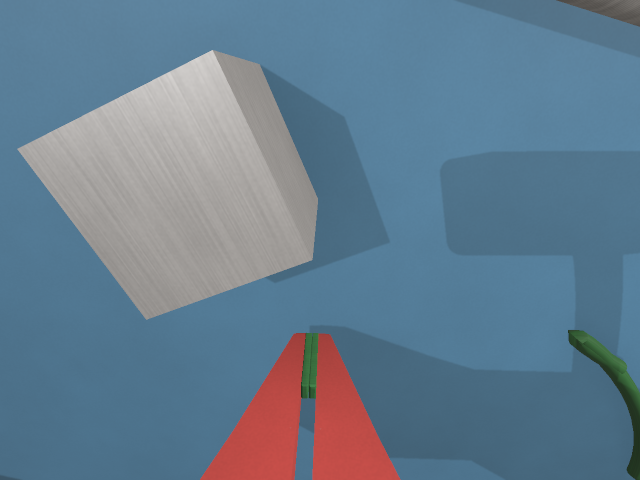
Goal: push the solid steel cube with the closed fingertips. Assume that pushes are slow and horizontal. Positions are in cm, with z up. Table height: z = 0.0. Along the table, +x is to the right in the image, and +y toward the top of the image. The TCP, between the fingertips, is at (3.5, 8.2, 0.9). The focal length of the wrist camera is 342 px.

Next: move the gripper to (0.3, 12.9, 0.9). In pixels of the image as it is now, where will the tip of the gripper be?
(214, 225)

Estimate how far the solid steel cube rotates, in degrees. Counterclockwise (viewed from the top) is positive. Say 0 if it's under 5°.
-24

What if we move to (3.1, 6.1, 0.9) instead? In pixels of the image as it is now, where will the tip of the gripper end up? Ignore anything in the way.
(302, 377)

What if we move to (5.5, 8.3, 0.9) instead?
(362, 337)
